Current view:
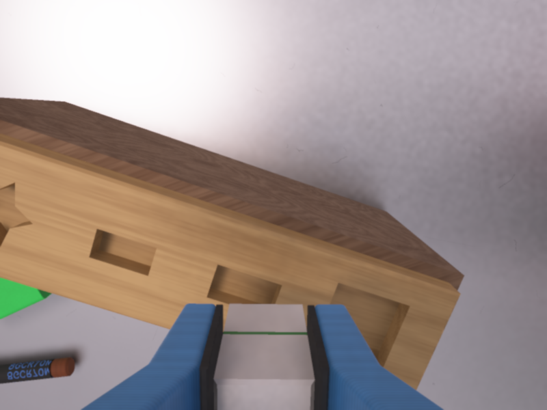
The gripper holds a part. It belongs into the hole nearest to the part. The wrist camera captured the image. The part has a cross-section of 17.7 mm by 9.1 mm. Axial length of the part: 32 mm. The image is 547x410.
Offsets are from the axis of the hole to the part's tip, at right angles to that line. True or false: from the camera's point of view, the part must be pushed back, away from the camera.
False

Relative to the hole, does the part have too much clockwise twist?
No.

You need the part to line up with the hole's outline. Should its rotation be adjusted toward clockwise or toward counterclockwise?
It should be adjusted toward clockwise.

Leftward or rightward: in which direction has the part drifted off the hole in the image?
Rightward

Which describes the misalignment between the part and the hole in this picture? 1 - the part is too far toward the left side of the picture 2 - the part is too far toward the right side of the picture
2

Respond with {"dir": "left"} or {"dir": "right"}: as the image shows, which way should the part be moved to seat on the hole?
{"dir": "left"}
